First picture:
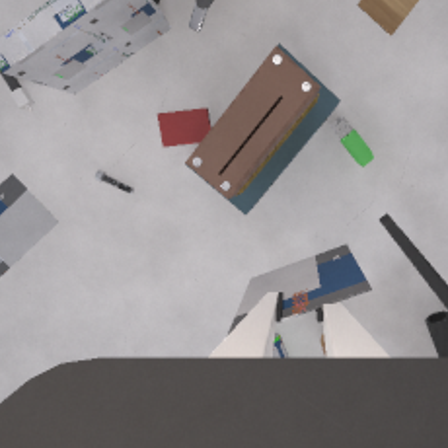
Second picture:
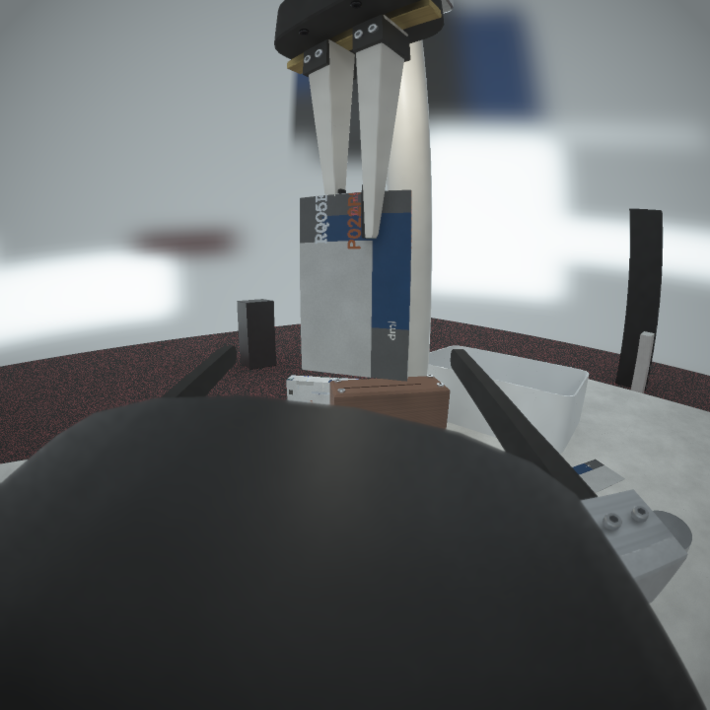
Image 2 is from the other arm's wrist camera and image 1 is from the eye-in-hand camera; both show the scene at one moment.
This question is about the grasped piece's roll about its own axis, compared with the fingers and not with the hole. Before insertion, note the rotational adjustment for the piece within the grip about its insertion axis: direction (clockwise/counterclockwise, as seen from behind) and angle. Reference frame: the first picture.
Clockwise, 20.0°

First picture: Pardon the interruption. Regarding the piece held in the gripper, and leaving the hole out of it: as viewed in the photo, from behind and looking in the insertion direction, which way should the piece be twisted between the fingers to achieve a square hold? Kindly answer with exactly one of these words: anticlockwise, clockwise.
clockwise

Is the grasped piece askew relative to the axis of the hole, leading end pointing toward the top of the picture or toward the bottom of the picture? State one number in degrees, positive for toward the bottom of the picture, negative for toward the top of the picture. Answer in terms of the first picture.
0.0

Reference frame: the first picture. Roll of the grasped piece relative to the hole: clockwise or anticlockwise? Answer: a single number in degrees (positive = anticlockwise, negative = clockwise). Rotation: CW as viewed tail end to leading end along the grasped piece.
-29.2

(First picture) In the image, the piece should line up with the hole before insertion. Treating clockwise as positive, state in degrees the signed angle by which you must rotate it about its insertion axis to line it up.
-29.2°

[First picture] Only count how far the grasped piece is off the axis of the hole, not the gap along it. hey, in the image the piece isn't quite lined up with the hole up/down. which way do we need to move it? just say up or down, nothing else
up
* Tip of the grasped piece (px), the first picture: [298, 261]
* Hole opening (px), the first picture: [250, 136]
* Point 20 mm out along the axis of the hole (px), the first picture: [245, 134]
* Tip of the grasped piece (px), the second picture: [352, 375]
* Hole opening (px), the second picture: [383, 386]
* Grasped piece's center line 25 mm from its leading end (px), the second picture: [352, 323]
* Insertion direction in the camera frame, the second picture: [0.00, 0.97, 0.24]
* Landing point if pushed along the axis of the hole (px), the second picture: [351, 429]
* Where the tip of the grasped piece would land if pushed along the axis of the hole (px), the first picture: [298, 251]

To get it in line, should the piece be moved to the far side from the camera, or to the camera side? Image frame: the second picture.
To the far side from the camera, 68 mm.

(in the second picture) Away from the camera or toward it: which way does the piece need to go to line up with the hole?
away
